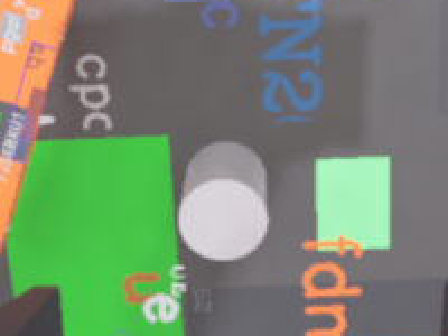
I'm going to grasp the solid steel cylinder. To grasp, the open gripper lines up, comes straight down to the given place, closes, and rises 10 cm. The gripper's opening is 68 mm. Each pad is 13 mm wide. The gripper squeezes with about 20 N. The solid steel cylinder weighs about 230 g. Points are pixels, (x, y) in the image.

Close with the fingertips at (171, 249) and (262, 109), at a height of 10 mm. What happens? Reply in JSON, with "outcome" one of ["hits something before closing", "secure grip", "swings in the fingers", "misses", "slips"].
{"outcome": "secure grip"}
